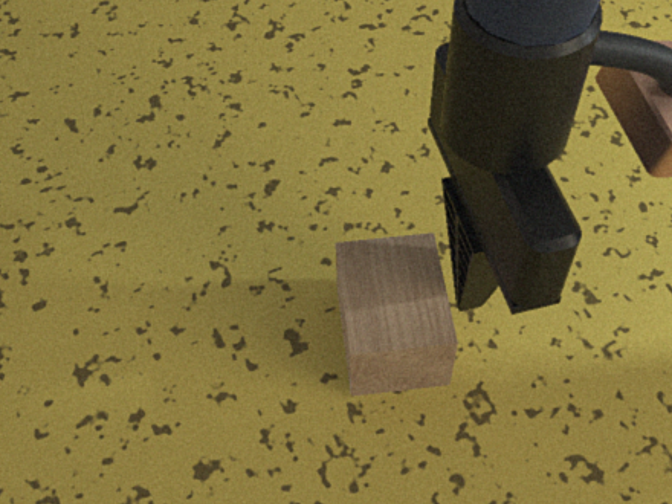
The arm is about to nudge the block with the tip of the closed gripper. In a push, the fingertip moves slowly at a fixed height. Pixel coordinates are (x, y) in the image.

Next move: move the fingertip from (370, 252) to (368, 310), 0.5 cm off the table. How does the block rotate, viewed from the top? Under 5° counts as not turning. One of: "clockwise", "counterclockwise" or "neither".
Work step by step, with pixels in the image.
In the image, it goes mostly down.
The center of mass is at (392, 314). Projected to the push's height, it's at (391, 330).
The push's line passes left of the center of mass.
Pushing down, left of the center of mass, turns it counterclockwise.
Answer: counterclockwise
